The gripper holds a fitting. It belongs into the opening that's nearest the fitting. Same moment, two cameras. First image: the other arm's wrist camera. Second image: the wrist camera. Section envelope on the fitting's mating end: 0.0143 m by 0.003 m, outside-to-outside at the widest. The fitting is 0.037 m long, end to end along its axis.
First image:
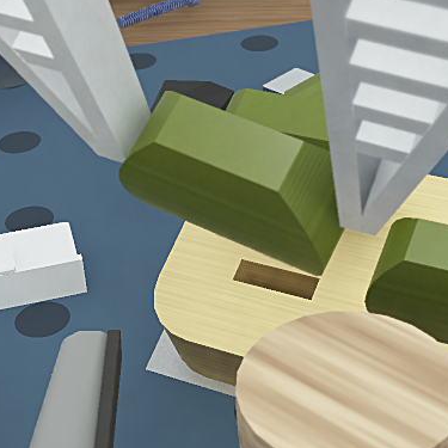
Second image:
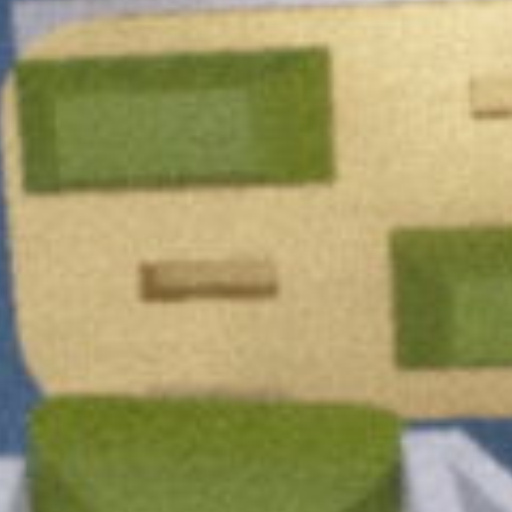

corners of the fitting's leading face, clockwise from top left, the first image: [225, 222], [299, 253], [291, 267], [218, 236]
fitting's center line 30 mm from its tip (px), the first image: [234, 163]
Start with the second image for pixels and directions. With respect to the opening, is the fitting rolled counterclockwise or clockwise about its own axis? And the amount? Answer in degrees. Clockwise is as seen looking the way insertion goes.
clockwise, 6 degrees
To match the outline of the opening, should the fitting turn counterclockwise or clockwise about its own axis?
counterclockwise
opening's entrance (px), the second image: [208, 280]
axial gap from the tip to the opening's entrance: 26.3 mm
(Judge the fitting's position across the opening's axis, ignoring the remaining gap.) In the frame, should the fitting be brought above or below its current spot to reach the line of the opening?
Above
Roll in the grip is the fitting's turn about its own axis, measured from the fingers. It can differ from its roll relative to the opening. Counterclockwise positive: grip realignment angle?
+6°
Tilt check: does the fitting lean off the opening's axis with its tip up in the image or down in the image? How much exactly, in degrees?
up, 7 degrees
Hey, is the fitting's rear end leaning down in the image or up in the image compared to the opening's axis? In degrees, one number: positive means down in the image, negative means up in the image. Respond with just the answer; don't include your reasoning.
+7
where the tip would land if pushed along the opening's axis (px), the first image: [286, 319]
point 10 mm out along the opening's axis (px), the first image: [265, 251]
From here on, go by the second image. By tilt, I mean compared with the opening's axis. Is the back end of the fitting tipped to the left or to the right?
right
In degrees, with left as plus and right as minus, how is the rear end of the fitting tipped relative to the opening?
-9°
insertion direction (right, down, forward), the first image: [0.23, 0.60, 0.77]
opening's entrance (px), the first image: [275, 279]
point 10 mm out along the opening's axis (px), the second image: [192, 297]
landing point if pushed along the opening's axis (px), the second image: [255, 342]
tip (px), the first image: [258, 244]
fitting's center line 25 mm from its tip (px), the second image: [216, 500]
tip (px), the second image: [218, 399]
